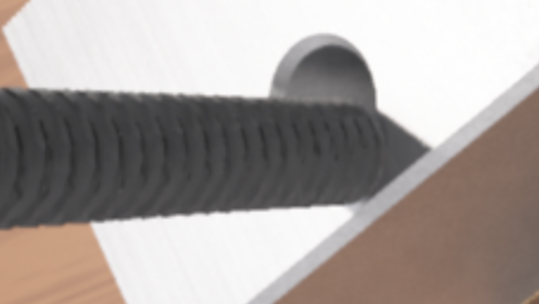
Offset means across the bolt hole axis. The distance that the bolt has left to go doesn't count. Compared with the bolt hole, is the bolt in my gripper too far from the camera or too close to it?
It's too close to the camera.
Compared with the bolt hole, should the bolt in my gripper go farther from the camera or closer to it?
It should go farther from the camera.
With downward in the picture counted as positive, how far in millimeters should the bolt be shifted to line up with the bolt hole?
-5.4 mm
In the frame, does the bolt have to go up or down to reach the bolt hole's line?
It has to go up in the frame.
